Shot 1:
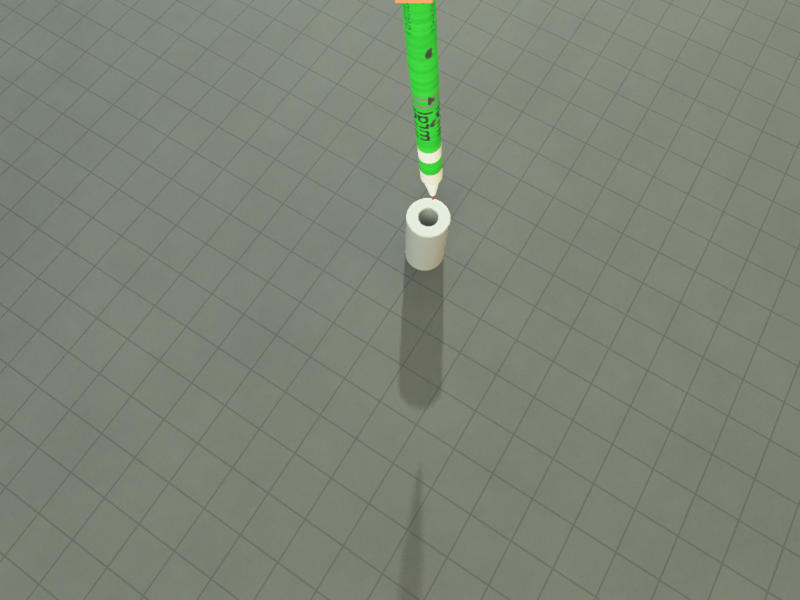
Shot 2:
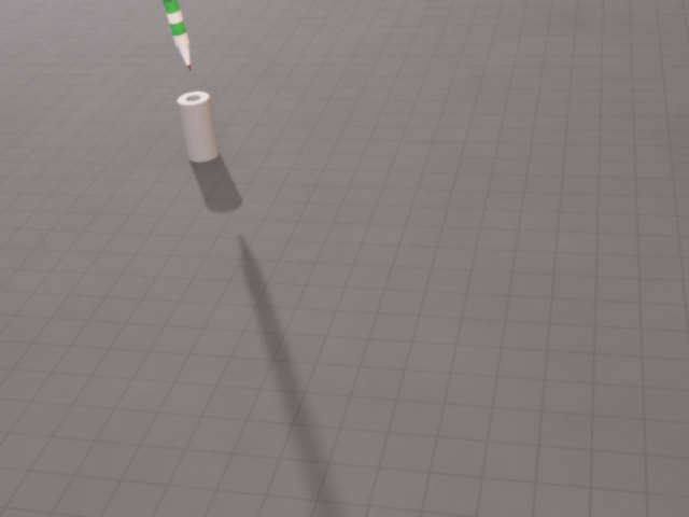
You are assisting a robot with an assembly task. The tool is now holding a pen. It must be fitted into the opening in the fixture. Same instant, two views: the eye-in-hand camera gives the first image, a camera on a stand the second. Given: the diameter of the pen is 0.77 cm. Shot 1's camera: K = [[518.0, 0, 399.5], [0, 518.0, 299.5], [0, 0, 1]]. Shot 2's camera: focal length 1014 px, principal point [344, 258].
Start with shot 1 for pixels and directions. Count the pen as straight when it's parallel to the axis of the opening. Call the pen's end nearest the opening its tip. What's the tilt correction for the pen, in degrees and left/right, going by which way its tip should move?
6° left
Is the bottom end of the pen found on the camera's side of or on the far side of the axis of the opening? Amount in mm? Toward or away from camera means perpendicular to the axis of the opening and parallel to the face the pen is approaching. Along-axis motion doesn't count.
Camera's side, 1 mm
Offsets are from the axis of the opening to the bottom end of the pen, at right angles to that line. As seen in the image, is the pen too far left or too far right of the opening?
Too far right
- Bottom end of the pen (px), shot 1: [433, 199]
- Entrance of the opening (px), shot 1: [428, 217]
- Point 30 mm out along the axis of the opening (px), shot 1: [432, 177]
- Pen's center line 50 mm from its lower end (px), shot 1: [426, 111]
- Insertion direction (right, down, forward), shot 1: [0.00, 0.32, 0.95]
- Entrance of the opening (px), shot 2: [193, 98]
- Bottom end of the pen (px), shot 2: [190, 70]
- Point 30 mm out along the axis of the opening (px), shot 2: [184, 47]
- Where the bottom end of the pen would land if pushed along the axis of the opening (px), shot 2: [195, 98]
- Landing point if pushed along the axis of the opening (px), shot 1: [430, 219]
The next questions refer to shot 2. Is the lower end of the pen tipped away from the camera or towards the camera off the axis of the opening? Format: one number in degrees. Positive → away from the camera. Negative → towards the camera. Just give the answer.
+1
